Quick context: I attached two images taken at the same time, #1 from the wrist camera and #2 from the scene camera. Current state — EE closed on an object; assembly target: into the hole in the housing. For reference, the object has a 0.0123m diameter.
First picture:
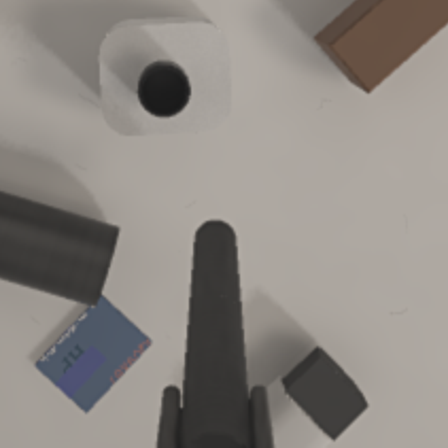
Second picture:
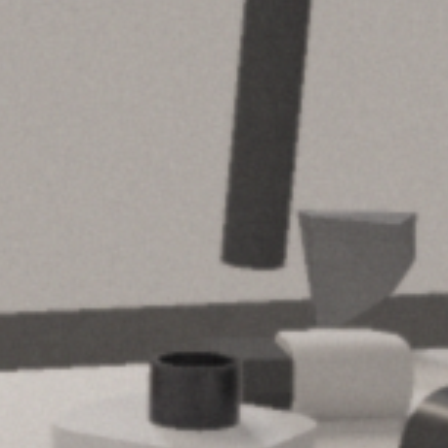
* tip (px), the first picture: (215, 240)
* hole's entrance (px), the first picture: (164, 91)
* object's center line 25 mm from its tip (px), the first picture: (215, 272)
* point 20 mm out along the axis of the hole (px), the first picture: (165, 102)
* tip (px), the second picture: (252, 262)
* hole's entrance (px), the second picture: (195, 359)
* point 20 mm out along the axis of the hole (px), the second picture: (198, 244)
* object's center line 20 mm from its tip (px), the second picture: (262, 157)
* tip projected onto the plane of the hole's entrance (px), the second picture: (251, 312)
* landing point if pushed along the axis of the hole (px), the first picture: (212, 230)
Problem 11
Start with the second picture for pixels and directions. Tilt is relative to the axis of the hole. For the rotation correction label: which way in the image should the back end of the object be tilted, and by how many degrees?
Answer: Left, 3°
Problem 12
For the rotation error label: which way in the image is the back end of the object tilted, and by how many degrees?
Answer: Right, 3°
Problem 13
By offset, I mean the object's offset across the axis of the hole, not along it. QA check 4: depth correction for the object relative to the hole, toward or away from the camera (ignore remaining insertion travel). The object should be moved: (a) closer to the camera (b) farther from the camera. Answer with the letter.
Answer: a
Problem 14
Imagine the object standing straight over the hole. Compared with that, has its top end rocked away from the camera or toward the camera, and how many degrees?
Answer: Toward the camera, 2 degrees.
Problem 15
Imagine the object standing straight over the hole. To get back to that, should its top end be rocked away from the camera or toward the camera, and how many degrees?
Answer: Away from the camera, 2 degrees.
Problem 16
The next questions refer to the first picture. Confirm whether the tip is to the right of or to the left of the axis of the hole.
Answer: right
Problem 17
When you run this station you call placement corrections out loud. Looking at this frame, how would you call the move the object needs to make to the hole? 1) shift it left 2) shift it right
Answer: 1
